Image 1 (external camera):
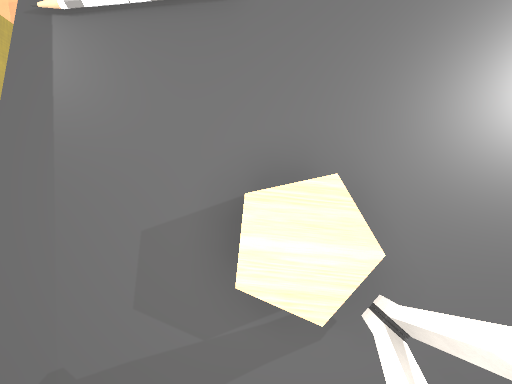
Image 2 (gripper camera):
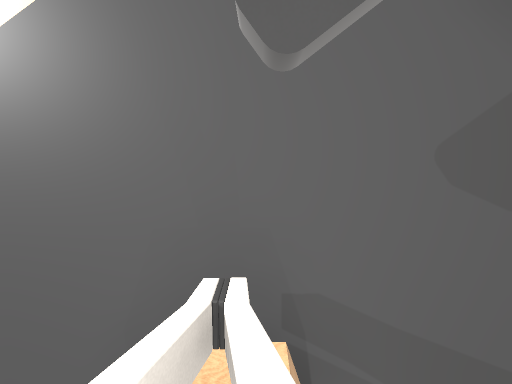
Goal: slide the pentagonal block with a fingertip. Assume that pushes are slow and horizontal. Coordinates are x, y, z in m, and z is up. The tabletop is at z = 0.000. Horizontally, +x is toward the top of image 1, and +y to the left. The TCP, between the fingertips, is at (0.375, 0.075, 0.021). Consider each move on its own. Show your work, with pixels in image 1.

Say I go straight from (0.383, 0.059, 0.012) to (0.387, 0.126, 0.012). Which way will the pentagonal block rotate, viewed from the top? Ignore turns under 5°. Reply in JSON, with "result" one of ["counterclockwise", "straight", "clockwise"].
Center of mass: (299, 241)
Path: (400, 296) to (295, 290)
Looking along the push, its line passes 0.032 m left of the center of mass.
Pushing on the left turns it clockwise.
Answer: {"result": "clockwise"}

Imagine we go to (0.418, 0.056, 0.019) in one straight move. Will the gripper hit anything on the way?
Path of the gripper's tip: (381, 314) to (410, 242)
Height above the table: 0.021 m to 0.019 m
Nothing is in the way.
Answer: No

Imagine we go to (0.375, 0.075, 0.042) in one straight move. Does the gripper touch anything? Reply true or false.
Path of the gripper's tip: (381, 314) to (397, 330)
Height above the table: 0.021 m to 0.042 m
Nothing is in the way.
Answer: false

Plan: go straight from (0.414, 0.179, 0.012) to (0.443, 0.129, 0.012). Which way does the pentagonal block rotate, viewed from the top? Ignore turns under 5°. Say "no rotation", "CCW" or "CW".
Center of mass: (299, 241)
Path: (211, 247) to (289, 202)
Looking along the push, its line passes 0.023 m left of the center of mass.
Pushing on the left turns it clockwise.
Answer: CW

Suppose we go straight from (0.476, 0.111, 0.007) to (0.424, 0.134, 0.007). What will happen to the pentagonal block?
Center of mass: (299, 241)
Path: (315, 151) to (280, 230)
Looking along the push, its line passes 0.011 m right of the center of mass.
Pushing on the right turns it counterclockwise.
Answer: It slides, and turns counterclockwise by about 20° (seen from above).
